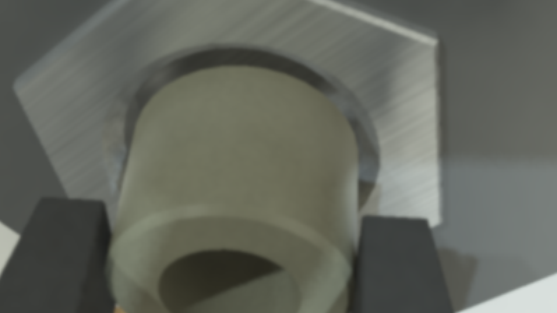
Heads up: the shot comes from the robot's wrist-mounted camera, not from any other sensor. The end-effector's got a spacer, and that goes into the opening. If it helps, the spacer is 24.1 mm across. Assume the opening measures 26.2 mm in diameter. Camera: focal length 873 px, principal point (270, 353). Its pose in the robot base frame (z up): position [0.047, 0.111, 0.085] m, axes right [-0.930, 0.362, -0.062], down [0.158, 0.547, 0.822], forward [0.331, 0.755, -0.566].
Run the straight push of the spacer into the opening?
Not yet. Move the spacer 1.1 mm away from the viewer. Then push it straight in.
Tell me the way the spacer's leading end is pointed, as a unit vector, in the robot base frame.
[-0.01, -0.02, -1.00]
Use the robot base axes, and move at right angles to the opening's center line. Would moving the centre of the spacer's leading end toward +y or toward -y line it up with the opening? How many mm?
0.7 mm +y
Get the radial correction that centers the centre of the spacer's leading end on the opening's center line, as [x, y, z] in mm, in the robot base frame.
[0.9, 0.7, 0.0]
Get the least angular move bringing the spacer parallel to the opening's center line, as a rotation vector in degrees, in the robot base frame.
[1, -1, 0]
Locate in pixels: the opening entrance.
(241, 161)
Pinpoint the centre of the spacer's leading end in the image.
(245, 158)
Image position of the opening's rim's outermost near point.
(252, 62)
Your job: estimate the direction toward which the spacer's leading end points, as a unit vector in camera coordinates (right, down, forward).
[0.07, -0.84, 0.54]
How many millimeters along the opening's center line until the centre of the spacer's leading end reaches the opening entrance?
0.5 mm
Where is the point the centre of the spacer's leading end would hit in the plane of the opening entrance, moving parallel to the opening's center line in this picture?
(246, 155)
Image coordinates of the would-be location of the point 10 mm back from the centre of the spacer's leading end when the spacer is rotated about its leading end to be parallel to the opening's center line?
(238, 227)
